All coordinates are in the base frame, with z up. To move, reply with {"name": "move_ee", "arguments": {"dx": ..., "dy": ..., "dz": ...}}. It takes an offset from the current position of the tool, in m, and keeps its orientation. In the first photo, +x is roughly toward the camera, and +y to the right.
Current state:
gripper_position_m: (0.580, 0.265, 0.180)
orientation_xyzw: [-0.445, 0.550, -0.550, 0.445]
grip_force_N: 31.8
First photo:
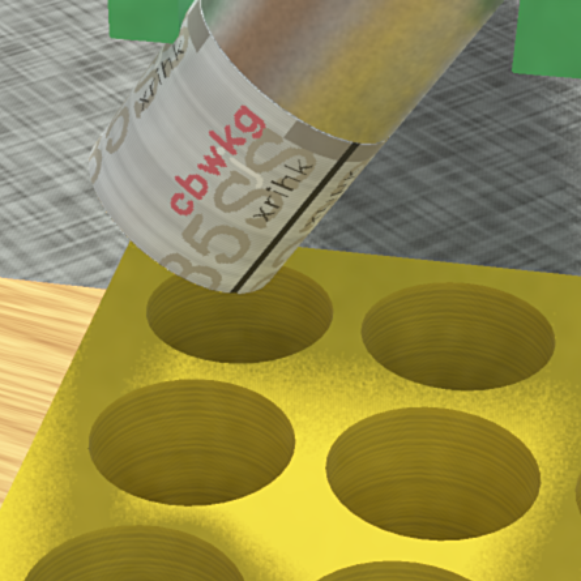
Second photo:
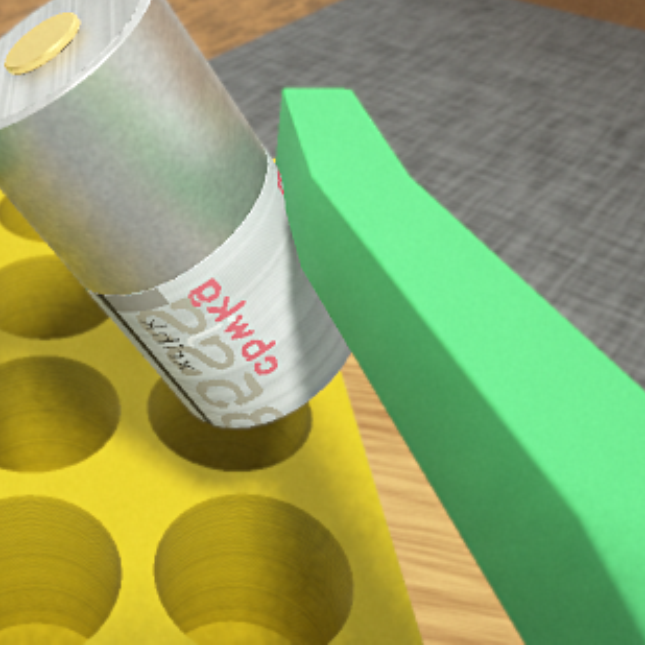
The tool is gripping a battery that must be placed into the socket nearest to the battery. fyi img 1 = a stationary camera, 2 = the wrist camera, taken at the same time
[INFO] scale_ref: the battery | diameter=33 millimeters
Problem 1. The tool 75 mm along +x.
{"name": "move_ee", "arguments": {"dx": 0.075, "dy": 0.000, "dz": 0.000}}
